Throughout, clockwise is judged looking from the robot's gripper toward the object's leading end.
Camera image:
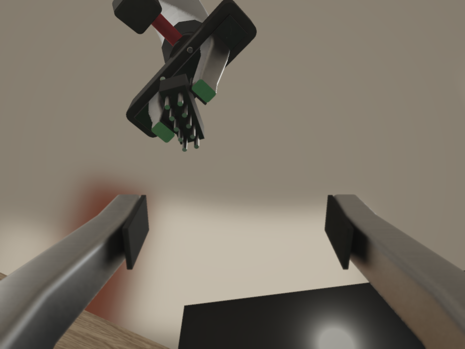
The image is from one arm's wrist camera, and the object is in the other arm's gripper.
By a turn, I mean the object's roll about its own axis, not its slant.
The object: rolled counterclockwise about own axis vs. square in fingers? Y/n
yes
